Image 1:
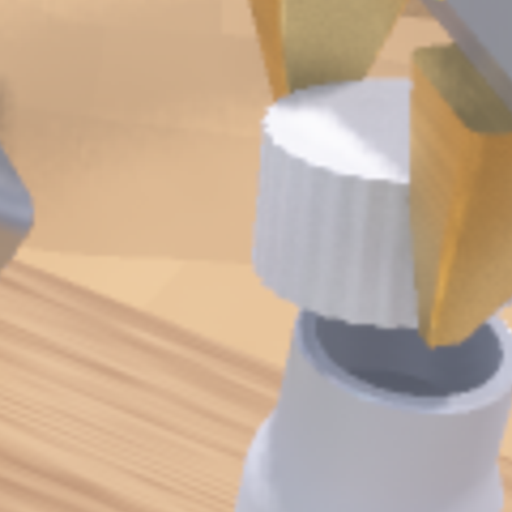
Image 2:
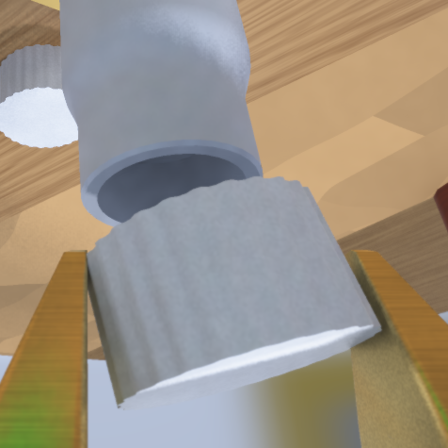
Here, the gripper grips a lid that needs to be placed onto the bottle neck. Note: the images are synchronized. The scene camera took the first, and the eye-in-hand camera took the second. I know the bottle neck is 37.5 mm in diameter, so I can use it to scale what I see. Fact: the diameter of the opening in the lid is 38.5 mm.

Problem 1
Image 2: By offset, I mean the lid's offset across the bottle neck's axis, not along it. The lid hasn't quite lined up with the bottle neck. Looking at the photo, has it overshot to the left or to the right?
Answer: It has overshot to the right.
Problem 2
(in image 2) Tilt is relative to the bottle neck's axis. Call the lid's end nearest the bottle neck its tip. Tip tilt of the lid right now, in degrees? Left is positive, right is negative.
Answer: +10.9°
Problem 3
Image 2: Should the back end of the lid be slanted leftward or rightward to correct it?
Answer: It should be slanted leftward.
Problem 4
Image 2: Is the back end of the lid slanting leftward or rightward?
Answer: It slants rightward.
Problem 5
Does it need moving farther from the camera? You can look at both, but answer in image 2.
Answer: Yes.
